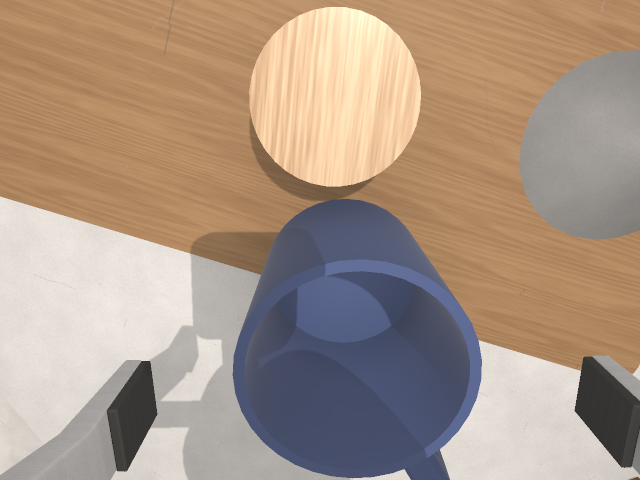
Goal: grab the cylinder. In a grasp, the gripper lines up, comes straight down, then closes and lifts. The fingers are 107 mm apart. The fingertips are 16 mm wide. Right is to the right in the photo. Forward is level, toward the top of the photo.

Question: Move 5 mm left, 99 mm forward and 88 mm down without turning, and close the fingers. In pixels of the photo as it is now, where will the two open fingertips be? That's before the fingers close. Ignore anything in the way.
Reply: (195, 21) and (479, 17)

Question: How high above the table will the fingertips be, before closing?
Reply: 17 mm

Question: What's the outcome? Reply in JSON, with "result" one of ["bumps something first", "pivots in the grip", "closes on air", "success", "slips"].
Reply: {"result": "slips"}

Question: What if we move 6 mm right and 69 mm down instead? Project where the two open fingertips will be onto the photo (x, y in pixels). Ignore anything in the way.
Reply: (230, 285) and (499, 282)

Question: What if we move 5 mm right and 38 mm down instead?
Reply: (209, 319) and (530, 316)

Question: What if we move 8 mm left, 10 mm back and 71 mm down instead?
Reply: (197, 307) and (460, 304)
